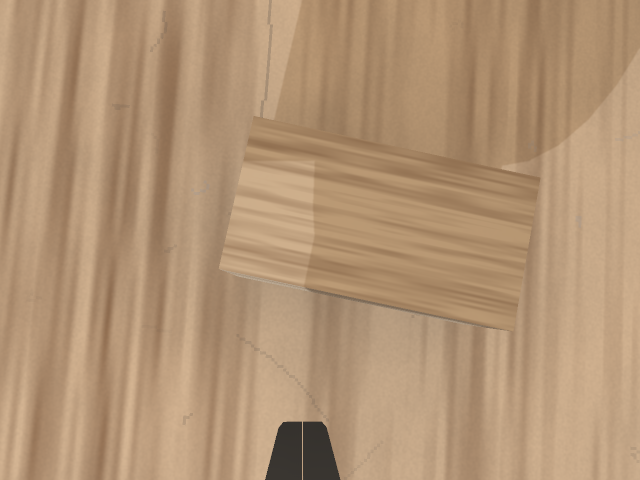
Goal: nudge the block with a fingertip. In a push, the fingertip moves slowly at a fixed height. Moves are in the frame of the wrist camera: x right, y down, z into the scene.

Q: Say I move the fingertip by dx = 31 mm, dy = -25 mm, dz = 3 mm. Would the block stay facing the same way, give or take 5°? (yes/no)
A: no

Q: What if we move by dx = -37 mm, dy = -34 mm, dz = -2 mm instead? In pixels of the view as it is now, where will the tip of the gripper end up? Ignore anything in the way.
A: [105, 248]

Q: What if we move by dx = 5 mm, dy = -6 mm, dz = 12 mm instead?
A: [328, 381]

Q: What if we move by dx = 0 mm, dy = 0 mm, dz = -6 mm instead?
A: [301, 436]

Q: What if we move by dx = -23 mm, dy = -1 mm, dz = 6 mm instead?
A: [188, 410]
